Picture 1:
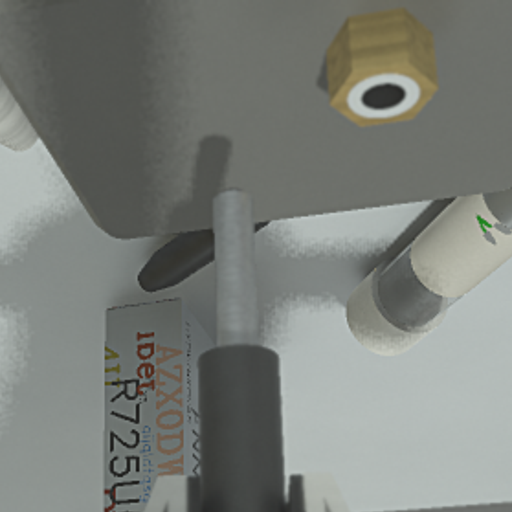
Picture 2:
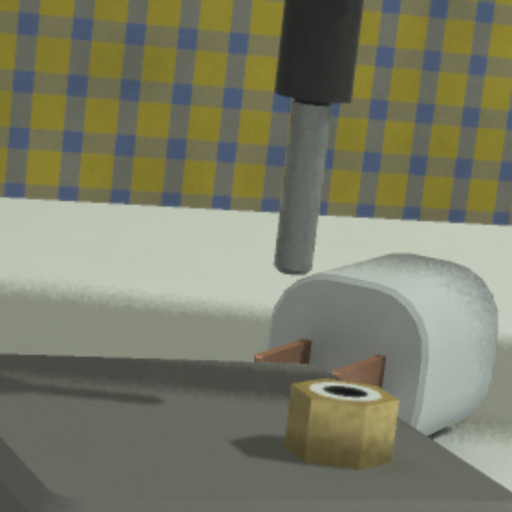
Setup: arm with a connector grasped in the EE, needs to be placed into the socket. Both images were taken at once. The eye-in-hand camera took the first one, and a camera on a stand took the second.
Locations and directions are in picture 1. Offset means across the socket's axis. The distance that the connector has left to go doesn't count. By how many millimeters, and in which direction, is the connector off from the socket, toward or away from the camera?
2 mm away from the camera

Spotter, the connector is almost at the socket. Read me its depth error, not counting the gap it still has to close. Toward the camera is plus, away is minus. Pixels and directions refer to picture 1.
-2 mm

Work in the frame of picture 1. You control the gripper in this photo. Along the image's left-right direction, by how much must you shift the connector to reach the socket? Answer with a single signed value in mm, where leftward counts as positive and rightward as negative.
-16 mm

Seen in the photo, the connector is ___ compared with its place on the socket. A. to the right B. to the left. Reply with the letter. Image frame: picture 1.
B
